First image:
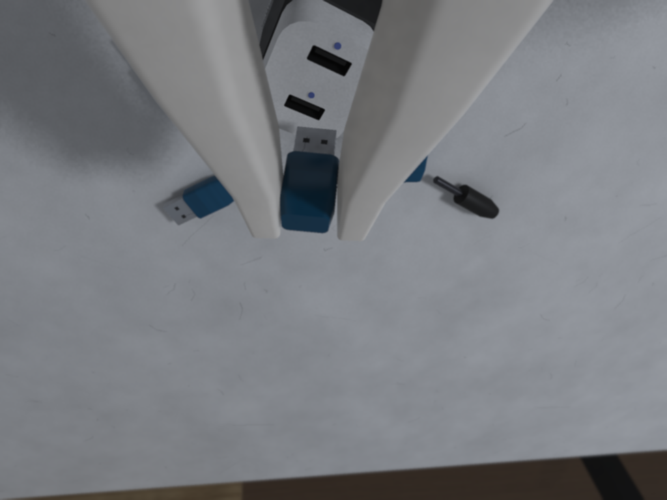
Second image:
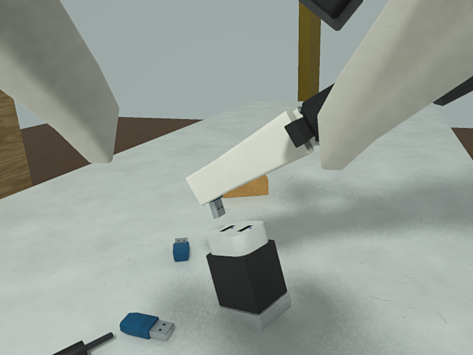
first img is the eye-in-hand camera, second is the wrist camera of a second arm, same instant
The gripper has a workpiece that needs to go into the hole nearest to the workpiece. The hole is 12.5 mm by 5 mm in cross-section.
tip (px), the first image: (316, 133)
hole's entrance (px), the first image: (304, 107)
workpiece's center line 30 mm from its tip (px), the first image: (306, 211)
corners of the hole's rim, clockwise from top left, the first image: (289, 93), (325, 109), (319, 120), (283, 105)
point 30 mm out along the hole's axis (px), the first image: (298, 175)
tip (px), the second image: (219, 216)
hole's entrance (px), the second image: (227, 228)
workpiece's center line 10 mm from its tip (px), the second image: (215, 202)
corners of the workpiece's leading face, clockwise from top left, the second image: (213, 219), (220, 214), (226, 213), (219, 217)
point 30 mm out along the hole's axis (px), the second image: (216, 188)
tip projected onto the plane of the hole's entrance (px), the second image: (223, 230)
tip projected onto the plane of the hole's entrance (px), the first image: (318, 110)
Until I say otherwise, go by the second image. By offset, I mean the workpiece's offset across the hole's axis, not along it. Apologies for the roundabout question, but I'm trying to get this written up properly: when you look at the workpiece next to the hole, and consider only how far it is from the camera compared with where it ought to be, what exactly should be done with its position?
Move it farther from the camera
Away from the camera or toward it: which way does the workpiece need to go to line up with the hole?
away
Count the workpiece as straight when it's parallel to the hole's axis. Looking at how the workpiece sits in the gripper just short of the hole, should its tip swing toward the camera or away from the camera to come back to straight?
Its tip should swing 4.2° away from the camera.
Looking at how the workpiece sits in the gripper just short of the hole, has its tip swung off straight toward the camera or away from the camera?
Its tip has swung 4.2° toward the camera.
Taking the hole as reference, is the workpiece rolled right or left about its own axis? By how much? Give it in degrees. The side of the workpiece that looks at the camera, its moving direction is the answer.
right, 22.8°
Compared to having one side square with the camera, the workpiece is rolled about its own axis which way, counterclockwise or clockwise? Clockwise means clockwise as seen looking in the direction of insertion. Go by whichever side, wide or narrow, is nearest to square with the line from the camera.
clockwise
